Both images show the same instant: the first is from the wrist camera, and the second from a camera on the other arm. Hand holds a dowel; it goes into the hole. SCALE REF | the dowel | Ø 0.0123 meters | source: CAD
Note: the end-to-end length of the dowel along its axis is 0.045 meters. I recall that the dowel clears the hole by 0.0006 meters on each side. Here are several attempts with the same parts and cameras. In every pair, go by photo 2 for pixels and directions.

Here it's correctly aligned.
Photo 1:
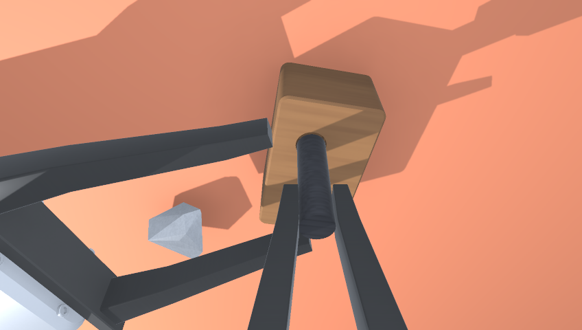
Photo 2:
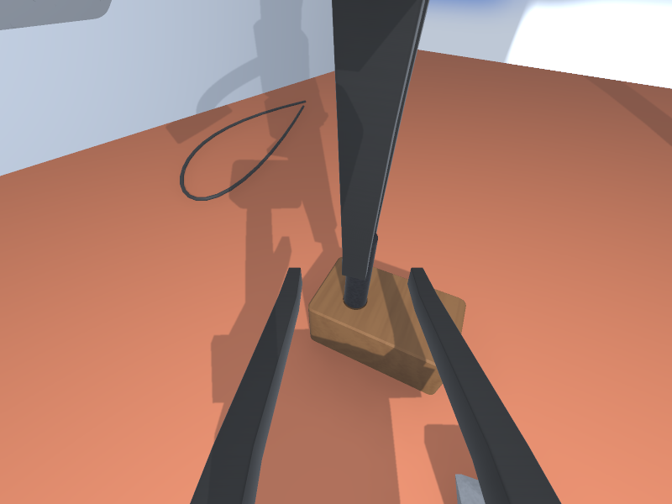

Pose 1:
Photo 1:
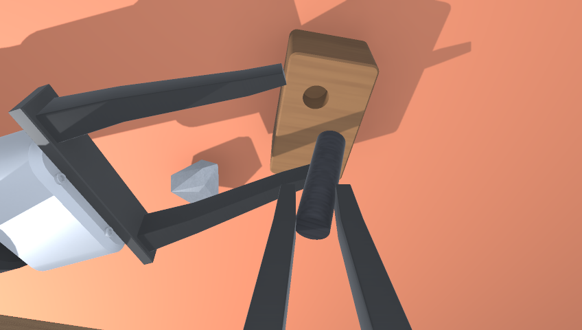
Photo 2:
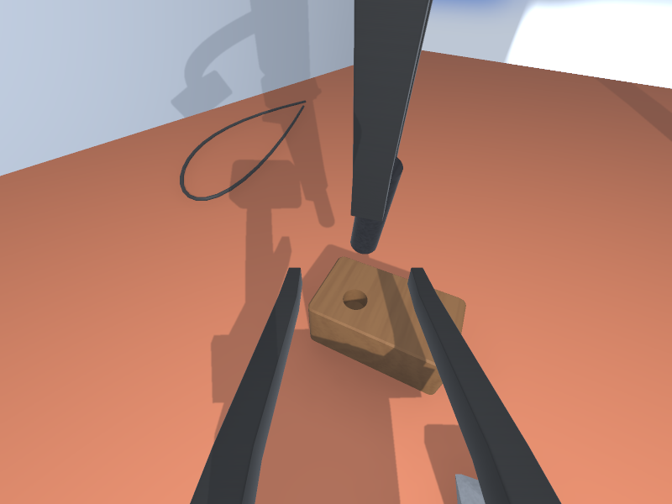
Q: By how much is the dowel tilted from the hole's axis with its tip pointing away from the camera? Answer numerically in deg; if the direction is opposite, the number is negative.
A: 13
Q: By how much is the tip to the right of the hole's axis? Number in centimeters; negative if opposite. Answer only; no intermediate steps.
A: 0.0
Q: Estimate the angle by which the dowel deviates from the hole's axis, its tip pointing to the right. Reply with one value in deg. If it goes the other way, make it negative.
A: -4
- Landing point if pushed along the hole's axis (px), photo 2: (356, 293)

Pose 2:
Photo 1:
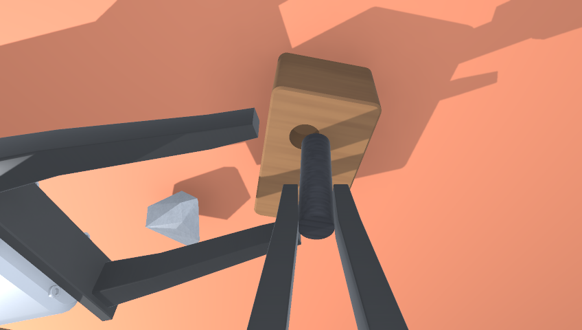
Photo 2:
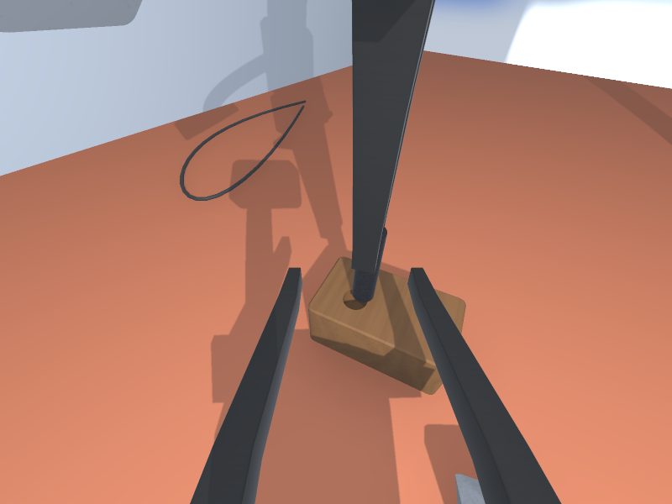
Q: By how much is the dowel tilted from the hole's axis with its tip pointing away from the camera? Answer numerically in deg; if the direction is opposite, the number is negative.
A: 0
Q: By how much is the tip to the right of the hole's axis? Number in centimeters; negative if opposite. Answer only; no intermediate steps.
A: 0.4
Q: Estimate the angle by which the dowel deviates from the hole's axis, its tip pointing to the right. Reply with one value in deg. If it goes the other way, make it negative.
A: 0
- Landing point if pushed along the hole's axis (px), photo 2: (362, 293)

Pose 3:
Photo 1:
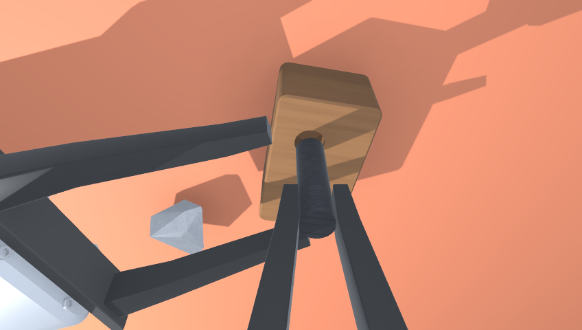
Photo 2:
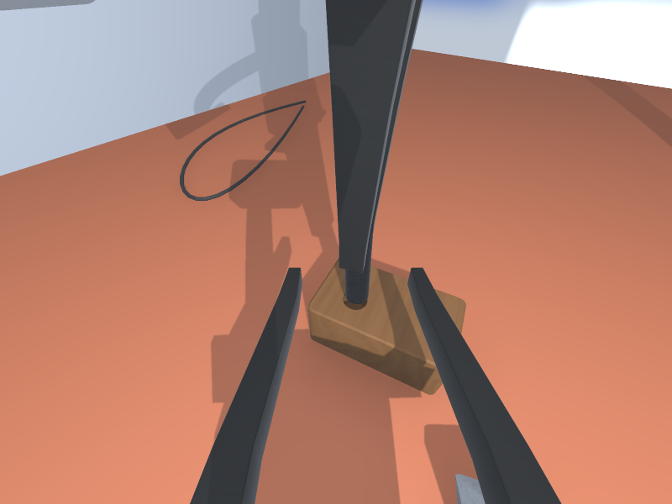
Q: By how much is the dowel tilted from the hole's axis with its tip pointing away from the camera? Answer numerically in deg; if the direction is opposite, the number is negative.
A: -1
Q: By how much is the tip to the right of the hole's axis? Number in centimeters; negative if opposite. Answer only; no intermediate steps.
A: 0.1
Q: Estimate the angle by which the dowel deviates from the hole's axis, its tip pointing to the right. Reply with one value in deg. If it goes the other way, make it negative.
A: 4
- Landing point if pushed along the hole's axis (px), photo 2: (356, 299)
